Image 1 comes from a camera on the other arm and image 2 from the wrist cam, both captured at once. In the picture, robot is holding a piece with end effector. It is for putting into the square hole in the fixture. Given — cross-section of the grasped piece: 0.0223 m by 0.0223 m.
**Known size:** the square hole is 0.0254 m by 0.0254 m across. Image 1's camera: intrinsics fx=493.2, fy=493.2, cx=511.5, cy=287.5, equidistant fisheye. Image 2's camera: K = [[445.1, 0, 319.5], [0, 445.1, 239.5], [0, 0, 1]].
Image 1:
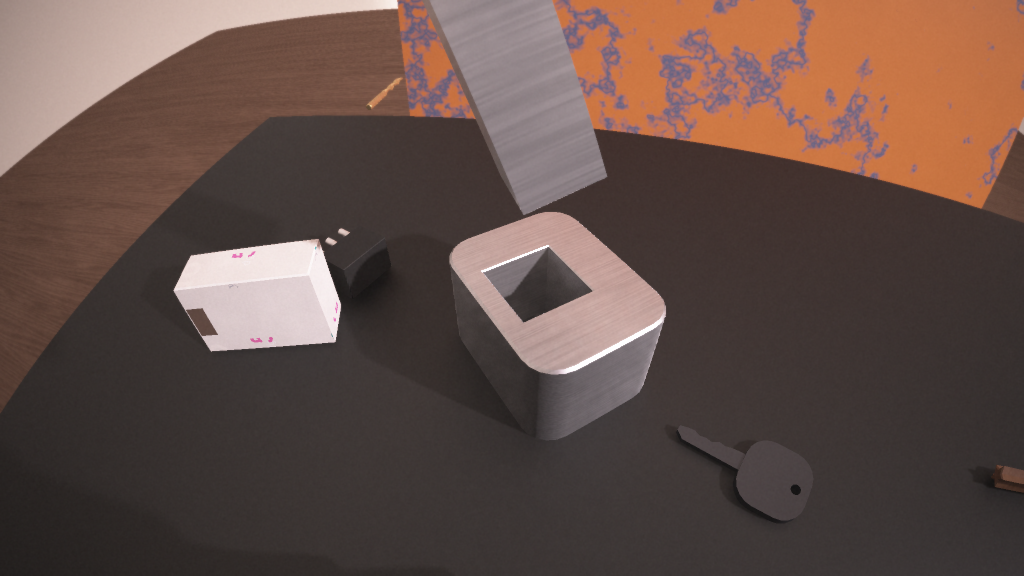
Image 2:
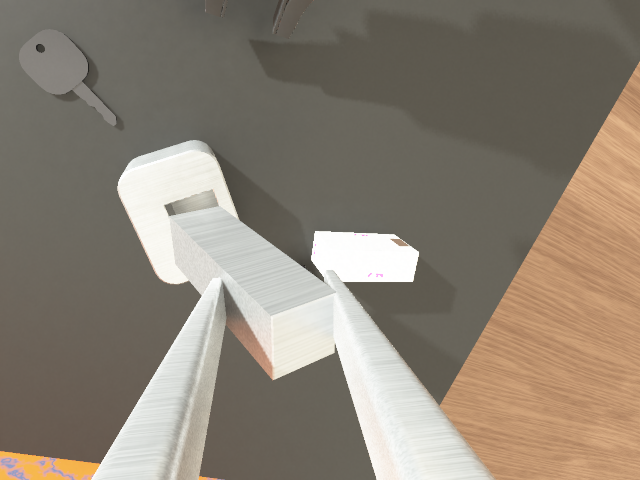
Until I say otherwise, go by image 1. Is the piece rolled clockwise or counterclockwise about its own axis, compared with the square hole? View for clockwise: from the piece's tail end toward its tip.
Clockwise

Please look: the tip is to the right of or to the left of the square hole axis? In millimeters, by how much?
Right, 3 mm

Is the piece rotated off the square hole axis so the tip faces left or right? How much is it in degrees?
Right, 19.0°

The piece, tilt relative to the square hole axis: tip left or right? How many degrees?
Right, 19.0°

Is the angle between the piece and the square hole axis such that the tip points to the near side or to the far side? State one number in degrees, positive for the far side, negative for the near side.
1.4

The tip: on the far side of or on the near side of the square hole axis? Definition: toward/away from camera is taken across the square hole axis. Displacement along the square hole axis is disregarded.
Near side

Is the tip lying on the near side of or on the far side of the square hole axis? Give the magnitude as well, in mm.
Near side, 5 mm

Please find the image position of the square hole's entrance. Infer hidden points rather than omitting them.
[537, 280]

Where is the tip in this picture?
[551, 177]

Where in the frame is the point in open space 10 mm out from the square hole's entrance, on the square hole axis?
[537, 256]

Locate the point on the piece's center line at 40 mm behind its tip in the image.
[496, 33]

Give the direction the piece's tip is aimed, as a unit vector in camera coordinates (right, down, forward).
[0.34, 0.68, 0.66]

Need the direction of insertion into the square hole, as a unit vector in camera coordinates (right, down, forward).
[0.01, 0.72, 0.70]

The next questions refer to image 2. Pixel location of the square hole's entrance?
[197, 219]

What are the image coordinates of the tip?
[197, 234]

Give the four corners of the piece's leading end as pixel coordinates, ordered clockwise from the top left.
[169, 216], [218, 206], [222, 250], [175, 262]

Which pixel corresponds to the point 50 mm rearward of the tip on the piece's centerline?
[250, 284]

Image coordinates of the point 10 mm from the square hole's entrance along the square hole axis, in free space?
[198, 225]

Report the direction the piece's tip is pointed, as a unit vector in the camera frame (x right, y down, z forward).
[-0.57, -0.36, 0.74]

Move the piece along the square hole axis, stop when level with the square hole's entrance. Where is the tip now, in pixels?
[194, 209]

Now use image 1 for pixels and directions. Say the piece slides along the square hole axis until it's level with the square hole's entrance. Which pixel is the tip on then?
[545, 291]
